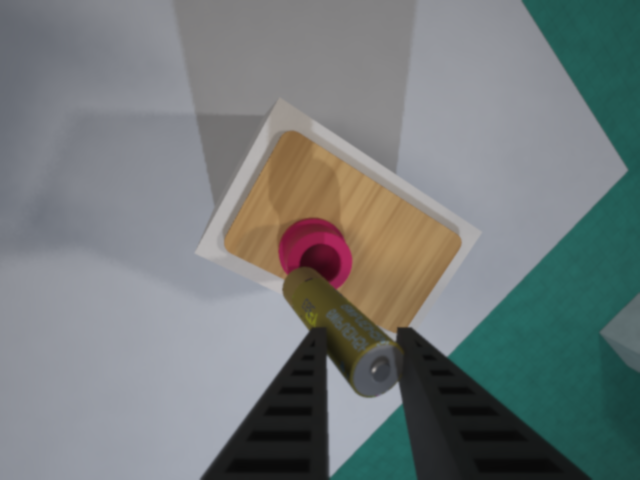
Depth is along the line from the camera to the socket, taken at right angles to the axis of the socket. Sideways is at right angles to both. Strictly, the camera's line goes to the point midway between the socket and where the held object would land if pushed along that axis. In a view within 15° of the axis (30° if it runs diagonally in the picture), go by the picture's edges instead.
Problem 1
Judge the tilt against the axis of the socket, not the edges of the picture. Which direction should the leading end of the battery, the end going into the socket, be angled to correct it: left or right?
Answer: right

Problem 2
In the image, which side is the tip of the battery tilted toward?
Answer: Left

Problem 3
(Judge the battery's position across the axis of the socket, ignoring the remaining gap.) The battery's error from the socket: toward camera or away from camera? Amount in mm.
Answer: Away from camera, 4.3 mm.

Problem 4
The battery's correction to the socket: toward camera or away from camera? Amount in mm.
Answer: Toward camera, 4.3 mm.

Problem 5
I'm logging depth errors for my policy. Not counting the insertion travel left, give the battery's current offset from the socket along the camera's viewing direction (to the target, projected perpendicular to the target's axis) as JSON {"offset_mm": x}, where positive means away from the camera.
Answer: {"offset_mm": 4.3}

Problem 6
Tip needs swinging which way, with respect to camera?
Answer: Away from the camera.

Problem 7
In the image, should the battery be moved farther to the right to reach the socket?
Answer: Yes

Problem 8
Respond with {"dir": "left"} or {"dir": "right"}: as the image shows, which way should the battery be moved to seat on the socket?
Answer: {"dir": "right"}

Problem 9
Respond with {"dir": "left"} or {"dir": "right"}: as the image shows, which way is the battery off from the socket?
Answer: {"dir": "left"}
